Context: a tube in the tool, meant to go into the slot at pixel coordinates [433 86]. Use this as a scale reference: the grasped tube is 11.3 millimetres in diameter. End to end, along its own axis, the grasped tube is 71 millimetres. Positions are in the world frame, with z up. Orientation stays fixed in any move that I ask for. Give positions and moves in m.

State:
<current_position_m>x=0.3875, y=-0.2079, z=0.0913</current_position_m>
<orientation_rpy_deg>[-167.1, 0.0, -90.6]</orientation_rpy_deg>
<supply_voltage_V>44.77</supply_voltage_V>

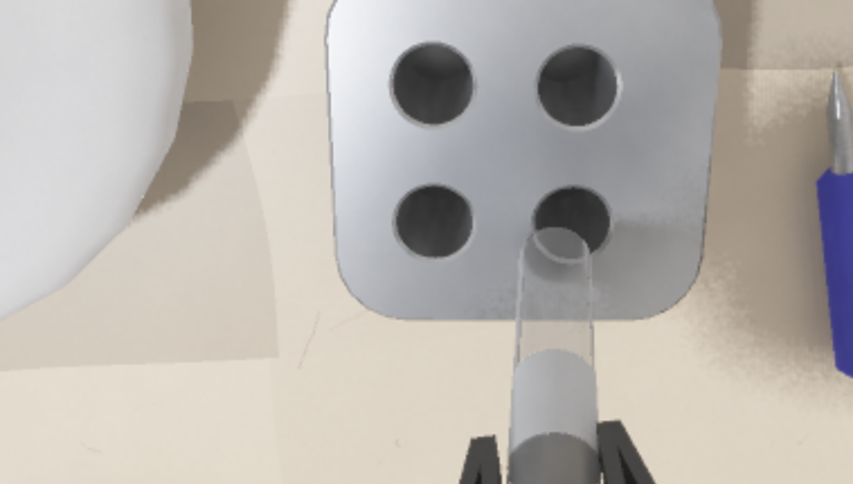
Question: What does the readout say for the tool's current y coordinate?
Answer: -0.2079 m
